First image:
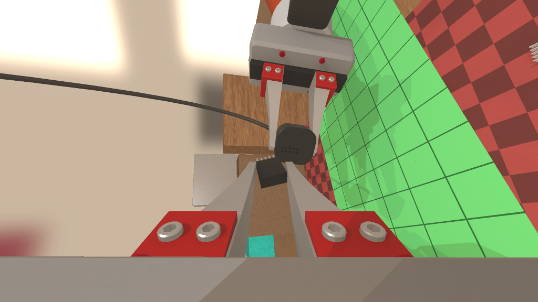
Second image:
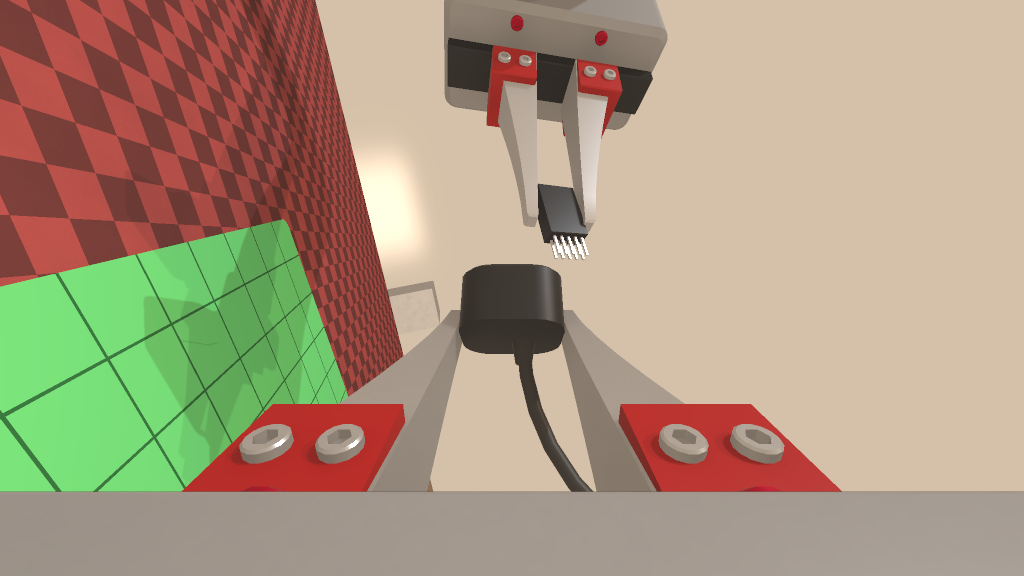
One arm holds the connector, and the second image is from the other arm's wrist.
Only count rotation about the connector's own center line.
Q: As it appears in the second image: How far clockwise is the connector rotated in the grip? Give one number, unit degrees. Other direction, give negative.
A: 9.5
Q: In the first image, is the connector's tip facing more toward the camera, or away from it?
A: away
